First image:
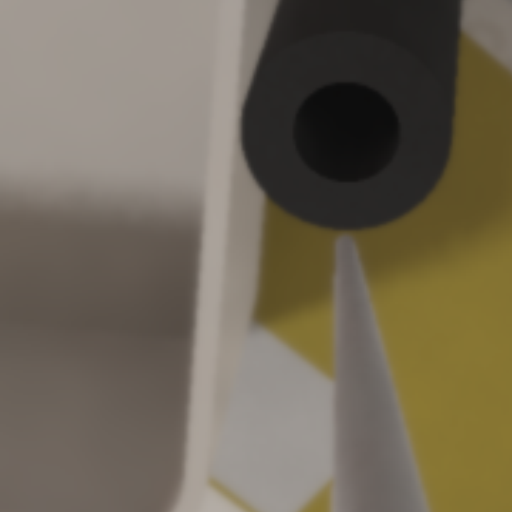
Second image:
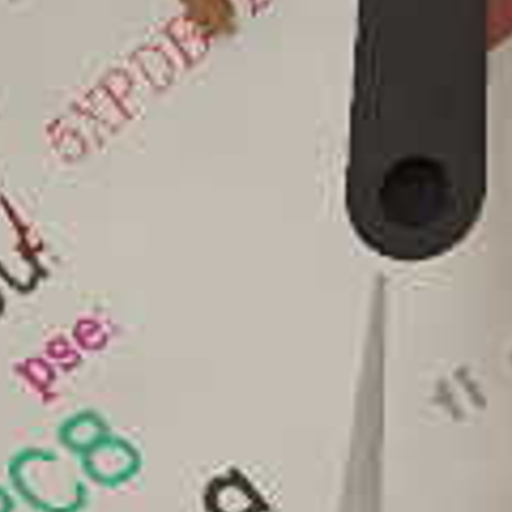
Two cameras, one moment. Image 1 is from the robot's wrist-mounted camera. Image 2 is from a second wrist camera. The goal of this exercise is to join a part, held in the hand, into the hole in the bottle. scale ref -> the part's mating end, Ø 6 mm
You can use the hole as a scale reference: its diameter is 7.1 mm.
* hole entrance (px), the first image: [346, 132]
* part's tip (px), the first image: [345, 243]
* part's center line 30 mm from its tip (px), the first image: [374, 469]
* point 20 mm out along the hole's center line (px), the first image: [324, 245]
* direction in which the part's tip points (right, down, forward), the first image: [-0.18, -0.30, 0.94]
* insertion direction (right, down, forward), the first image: [-0.07, -0.30, 0.95]
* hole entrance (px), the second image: [415, 193]
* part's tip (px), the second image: [381, 278]
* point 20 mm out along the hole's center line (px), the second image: [409, 331]
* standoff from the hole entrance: 13 mm
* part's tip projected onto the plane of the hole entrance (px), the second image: [385, 193]
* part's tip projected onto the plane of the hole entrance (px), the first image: [357, 172]
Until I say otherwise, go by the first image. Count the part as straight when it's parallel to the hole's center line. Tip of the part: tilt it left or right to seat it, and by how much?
Right by 7°
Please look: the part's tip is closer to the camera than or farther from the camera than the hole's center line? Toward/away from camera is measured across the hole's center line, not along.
farther
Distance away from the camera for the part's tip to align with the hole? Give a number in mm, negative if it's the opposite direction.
-3
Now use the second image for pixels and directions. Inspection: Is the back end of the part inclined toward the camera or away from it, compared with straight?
The back end is inclined 6° away from the camera.
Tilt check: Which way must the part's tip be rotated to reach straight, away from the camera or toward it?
The tip must be rotated 6° away from the camera.
